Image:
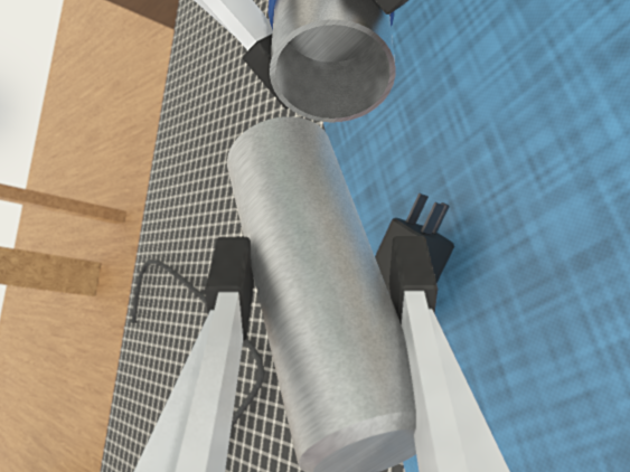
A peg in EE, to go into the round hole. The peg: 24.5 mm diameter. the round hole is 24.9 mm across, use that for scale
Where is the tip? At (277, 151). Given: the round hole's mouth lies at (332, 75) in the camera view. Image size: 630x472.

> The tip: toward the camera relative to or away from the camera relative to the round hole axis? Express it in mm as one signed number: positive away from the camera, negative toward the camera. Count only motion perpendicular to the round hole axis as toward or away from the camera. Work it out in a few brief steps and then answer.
Tip at (277, 151), round hole at (332, 75)
Gap along the axis ≈ 5.3 mm
Pushed straight in, it lands at (278, 135)
Its miss has a component of 62.4 px away from the camera
Scale that way ≈ 3.38 px/mm
Offset = 62.4 / 3.38 = 18.5 mm
Answer: 18.5
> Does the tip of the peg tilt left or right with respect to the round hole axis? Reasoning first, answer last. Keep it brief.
Tip at (277, 151)
50 mm back along its center line: (335, 335)
If it were straight, that would be at (266, 343)
The difference has a component of 68.1 px right
At about 5.37 px/mm, that's 68.1 / 5.37 = 12.7 mm
Its rear end leans asin(12.7 / 50) = 15° that way, so its tip points left
Answer: Left
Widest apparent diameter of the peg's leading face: 87 px
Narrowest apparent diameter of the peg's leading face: 62 px
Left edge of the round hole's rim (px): (275, 72)
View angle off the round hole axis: 38 deg
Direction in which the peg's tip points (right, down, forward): [-0.27, -0.77, 0.58]
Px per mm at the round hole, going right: 4.6
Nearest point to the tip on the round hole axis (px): (333, 91)
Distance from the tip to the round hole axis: 22.0 mm
